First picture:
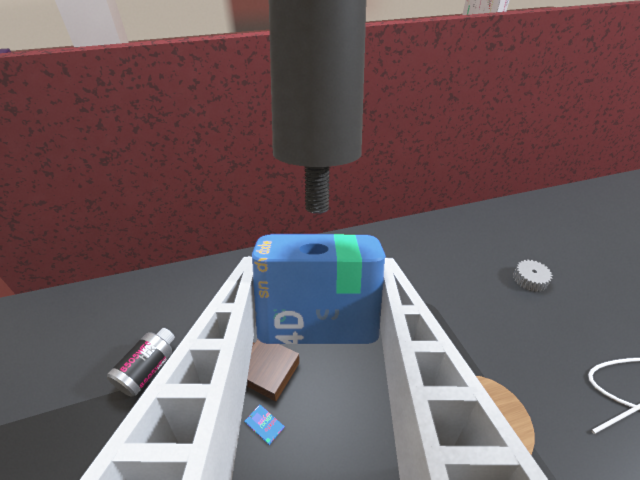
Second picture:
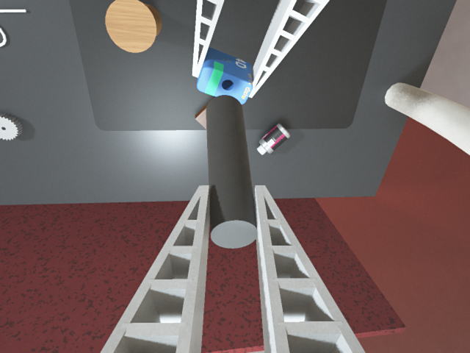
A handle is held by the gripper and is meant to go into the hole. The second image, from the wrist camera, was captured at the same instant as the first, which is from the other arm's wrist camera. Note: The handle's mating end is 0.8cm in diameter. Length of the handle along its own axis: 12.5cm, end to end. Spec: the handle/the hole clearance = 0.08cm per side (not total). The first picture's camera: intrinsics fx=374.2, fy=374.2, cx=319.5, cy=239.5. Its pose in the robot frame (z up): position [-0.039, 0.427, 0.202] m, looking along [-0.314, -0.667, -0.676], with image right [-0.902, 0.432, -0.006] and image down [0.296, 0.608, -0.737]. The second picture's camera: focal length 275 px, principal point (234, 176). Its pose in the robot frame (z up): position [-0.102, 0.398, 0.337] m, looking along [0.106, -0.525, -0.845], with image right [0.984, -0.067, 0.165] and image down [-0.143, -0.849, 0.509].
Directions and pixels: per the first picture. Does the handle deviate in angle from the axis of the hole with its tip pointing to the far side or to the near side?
far side
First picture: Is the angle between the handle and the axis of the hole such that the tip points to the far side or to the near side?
far side
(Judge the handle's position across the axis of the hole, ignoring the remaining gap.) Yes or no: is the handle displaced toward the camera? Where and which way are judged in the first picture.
No
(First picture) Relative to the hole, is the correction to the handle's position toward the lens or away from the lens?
Toward the lens
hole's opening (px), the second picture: (227, 85)
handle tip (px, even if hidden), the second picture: (223, 99)
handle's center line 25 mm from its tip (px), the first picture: (317, 131)
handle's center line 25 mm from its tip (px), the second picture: (224, 116)
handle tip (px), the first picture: (317, 208)
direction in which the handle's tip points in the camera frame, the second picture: [-0.07, -0.68, 0.73]
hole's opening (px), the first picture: (314, 248)
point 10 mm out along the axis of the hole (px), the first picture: (314, 219)
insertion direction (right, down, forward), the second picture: [-0.01, -0.77, 0.64]
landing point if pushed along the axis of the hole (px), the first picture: (316, 241)
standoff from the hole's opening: 12 mm
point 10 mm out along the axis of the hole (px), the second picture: (227, 92)
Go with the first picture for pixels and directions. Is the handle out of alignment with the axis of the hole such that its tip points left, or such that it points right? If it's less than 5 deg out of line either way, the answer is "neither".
neither
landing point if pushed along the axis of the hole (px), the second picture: (223, 91)
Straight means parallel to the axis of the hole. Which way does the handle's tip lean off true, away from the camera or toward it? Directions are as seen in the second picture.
Away
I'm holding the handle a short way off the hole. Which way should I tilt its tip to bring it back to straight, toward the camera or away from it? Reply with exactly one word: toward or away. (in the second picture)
toward
